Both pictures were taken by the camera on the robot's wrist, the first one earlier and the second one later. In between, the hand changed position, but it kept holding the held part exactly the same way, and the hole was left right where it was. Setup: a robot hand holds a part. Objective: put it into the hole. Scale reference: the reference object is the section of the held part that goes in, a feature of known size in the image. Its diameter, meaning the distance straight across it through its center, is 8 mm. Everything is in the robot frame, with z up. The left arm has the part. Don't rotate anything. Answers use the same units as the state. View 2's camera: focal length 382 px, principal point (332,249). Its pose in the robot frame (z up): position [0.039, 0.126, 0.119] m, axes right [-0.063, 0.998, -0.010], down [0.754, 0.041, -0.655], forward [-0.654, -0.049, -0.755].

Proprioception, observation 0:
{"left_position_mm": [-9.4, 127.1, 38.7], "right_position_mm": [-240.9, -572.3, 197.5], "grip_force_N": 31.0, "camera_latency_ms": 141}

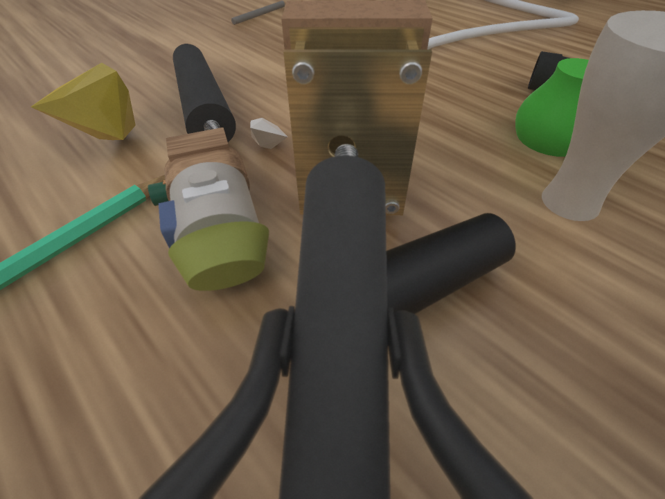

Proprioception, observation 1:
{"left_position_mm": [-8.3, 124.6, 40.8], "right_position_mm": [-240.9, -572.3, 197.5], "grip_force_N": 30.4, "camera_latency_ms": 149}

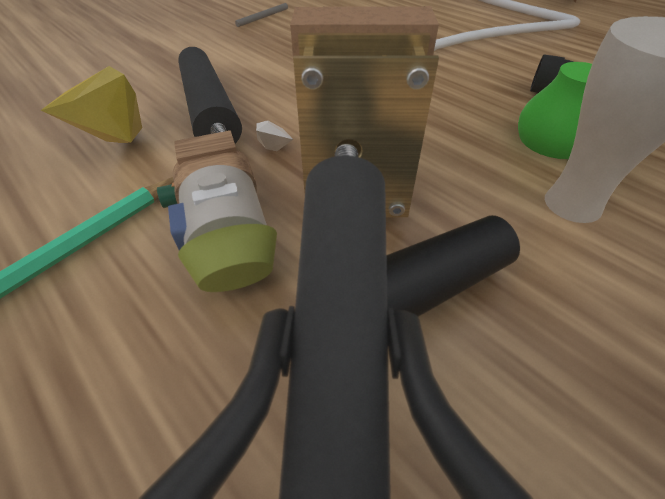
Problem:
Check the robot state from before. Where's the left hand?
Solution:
[-8.3, 124.6, 40.8]
